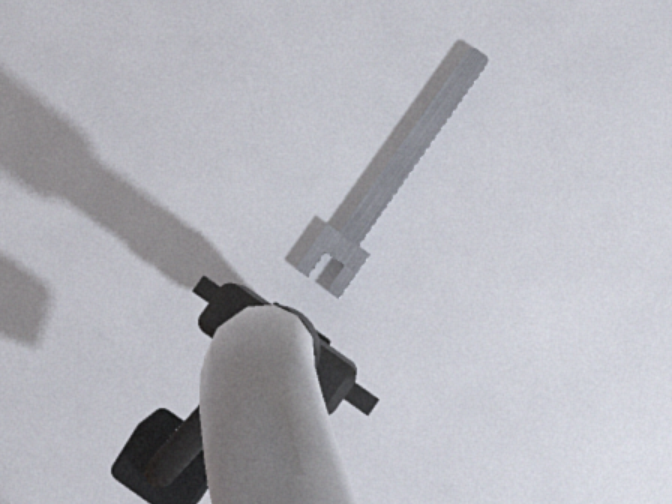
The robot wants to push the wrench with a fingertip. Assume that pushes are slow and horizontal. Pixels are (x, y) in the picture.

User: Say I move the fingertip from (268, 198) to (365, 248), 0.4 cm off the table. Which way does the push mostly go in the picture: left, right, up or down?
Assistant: right

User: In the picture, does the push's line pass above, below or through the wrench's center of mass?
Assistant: Below it

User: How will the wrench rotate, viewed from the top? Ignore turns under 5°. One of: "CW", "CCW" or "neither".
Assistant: CCW
